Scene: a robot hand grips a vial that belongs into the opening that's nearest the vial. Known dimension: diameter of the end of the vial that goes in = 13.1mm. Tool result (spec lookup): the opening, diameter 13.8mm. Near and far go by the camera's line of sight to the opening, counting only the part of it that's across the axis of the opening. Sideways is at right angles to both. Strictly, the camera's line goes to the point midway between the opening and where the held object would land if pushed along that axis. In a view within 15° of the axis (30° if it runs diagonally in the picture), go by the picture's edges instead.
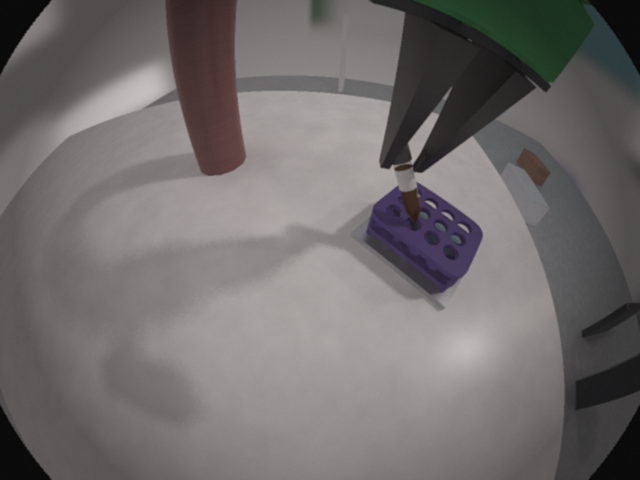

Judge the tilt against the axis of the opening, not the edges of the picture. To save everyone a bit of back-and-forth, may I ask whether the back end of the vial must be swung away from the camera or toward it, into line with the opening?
Toward
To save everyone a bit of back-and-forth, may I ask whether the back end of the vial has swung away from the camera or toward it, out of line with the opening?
Away
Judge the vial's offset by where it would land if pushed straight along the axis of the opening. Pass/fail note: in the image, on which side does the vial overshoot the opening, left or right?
Right
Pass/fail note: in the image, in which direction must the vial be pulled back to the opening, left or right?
Left
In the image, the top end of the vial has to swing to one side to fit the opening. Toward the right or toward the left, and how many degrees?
Toward the right, 32°
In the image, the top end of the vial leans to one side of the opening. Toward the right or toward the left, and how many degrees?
Toward the left, 32°
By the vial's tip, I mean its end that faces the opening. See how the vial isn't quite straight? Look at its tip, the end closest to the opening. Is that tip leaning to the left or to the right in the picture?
Right
